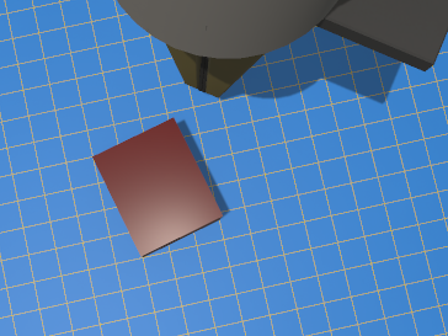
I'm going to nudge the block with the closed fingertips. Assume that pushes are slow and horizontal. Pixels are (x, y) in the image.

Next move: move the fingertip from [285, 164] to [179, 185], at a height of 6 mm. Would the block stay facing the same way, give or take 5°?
Yes.

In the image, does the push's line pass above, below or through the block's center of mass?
Through it

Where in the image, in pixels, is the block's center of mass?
[158, 189]

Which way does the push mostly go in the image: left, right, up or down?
left
